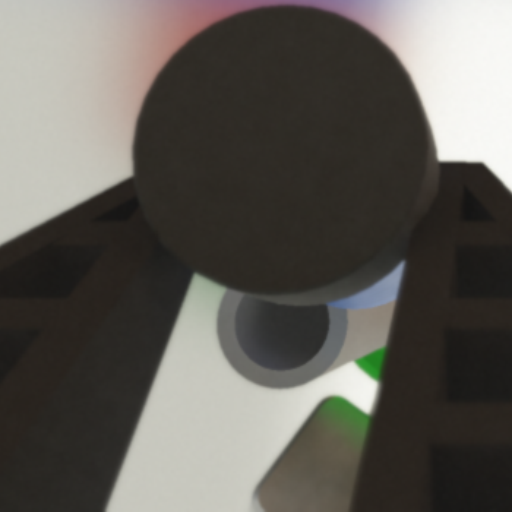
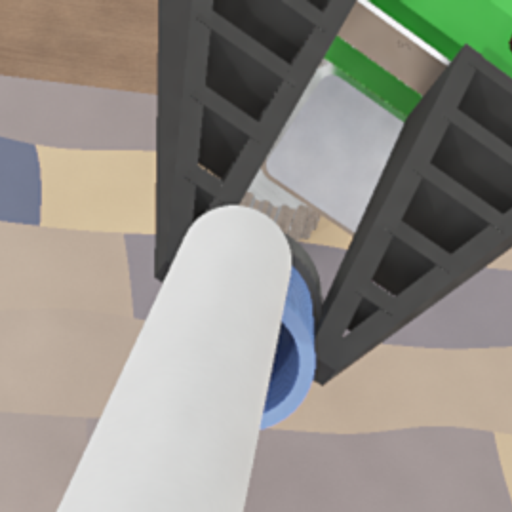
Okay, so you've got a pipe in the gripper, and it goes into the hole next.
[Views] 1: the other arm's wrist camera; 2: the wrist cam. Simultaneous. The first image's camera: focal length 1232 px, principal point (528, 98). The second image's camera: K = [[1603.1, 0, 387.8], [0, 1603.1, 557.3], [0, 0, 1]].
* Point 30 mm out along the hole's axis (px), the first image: (389, 252)
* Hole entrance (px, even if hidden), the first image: (357, 221)
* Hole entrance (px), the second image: (242, 361)
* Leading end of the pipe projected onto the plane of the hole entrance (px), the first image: (280, 321)
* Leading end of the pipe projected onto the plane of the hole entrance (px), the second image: (236, 260)
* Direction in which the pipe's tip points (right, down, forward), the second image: [0.00, -0.42, 0.91]
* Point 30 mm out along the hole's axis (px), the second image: (234, 431)

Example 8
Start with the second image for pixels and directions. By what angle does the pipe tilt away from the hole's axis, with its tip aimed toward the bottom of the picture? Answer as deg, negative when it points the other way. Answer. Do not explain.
-3.9

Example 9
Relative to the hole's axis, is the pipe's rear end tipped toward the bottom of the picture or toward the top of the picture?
Down

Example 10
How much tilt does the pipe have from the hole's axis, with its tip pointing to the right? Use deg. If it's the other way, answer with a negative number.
2.9

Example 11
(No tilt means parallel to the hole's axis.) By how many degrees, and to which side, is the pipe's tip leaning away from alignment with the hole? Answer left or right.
2.9 degrees, right
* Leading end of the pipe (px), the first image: (282, 322)
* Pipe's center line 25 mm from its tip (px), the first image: (322, 314)
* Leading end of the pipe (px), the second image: (236, 261)

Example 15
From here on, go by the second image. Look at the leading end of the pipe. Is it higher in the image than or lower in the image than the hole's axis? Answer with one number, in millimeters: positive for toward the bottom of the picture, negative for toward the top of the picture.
-12

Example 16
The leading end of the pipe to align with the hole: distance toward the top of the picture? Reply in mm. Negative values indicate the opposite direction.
-12
